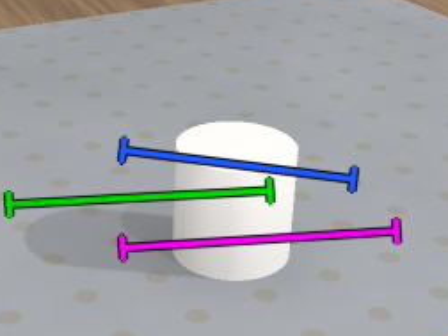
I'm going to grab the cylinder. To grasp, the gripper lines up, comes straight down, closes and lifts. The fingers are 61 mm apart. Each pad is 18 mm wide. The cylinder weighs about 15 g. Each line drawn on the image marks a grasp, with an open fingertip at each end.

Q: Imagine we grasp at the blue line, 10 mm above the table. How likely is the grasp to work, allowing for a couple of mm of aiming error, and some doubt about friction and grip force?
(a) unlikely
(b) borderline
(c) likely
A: a
